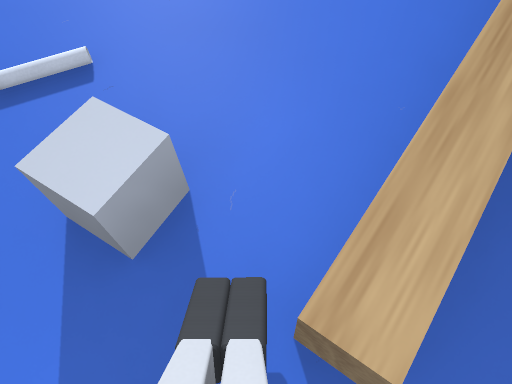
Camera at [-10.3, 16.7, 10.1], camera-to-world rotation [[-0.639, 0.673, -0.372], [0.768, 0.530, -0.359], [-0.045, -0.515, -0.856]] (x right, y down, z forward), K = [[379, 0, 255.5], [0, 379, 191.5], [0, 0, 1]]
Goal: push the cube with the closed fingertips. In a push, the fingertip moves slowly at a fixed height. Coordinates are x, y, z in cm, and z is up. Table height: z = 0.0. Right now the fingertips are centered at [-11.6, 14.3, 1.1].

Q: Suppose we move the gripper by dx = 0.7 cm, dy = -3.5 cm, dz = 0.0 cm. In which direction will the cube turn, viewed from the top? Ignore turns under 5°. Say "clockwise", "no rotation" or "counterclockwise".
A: clockwise
